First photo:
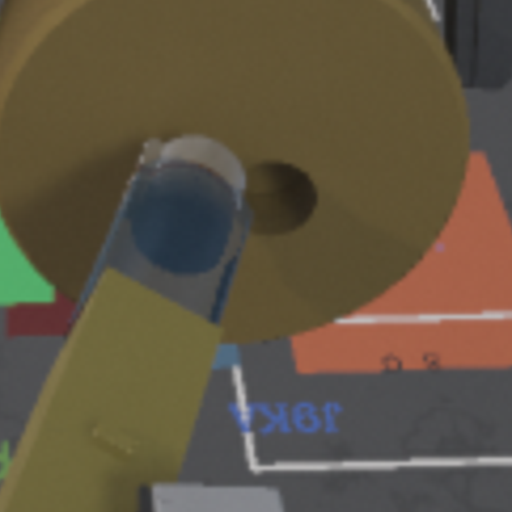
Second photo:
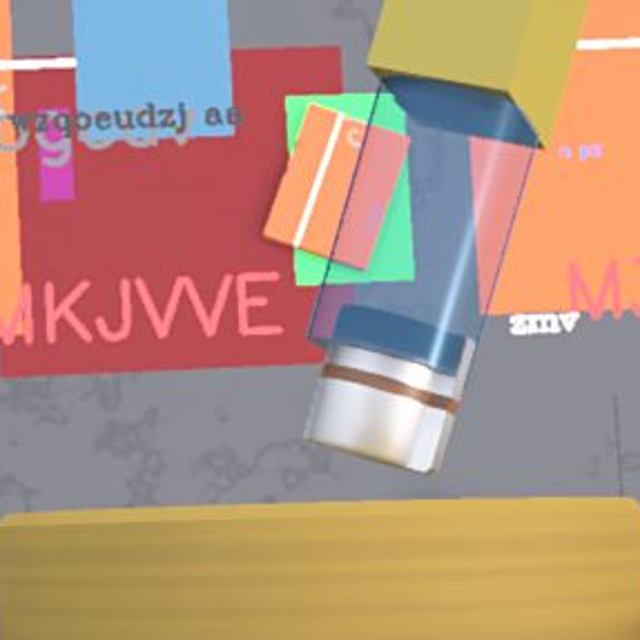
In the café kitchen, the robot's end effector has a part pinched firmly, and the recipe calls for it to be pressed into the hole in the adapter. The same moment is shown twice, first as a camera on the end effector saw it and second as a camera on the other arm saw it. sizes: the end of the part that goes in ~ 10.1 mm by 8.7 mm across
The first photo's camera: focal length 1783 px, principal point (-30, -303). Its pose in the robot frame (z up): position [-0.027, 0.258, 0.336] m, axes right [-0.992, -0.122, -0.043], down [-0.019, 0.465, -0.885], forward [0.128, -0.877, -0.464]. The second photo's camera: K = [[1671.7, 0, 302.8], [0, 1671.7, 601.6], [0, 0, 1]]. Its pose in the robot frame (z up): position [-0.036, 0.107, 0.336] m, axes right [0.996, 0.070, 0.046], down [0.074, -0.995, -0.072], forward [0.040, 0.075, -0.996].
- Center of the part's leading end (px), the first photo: (200, 172)
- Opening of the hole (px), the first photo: (271, 199)
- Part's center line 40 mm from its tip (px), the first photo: (89, 473)
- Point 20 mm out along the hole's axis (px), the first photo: (301, 339)
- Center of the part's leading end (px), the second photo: (359, 455)
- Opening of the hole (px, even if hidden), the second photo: (258, 509)
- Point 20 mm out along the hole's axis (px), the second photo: (251, 245)
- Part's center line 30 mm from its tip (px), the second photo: (475, 54)
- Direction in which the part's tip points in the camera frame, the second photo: [-0.28, 0.96, 0.04]
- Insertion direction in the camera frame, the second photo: [0.03, 1.00, 0.04]
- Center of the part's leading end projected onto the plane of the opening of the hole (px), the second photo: (361, 506)
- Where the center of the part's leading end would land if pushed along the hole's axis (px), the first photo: (197, 149)
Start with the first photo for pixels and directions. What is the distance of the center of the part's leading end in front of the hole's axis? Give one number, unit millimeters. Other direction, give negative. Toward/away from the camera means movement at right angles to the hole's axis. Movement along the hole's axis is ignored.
7.1
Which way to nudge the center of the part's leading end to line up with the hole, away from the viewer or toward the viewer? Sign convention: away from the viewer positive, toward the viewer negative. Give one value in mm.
7.1
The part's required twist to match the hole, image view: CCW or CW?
CCW
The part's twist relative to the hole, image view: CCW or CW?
CW
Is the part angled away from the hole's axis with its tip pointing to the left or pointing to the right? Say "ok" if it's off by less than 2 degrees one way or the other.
Right
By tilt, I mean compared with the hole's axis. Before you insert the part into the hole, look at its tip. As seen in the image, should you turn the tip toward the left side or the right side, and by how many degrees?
The left side, 17 degrees
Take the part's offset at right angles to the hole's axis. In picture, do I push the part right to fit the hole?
Yes
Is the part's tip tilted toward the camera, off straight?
No.
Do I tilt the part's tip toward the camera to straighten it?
Yes.
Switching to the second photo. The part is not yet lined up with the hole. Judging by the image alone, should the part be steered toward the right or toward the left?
Toward the left
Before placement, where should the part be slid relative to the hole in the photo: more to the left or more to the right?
It should be slid more to the left.
